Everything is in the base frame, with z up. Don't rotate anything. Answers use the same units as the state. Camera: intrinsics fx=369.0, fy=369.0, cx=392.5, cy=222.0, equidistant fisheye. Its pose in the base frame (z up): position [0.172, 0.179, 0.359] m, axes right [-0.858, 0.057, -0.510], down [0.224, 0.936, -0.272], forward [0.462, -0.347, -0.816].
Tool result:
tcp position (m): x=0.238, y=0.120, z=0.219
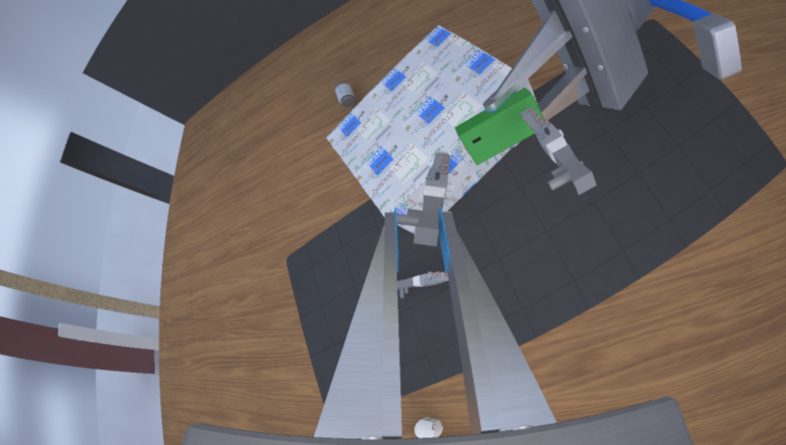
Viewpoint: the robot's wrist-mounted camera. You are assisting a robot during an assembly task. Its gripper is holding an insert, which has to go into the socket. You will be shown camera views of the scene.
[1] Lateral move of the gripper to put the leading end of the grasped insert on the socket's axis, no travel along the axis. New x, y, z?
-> x=0.216, y=0.118, z=0.211
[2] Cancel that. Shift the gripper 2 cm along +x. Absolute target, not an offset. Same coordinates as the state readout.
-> x=0.258, y=0.120, z=0.219
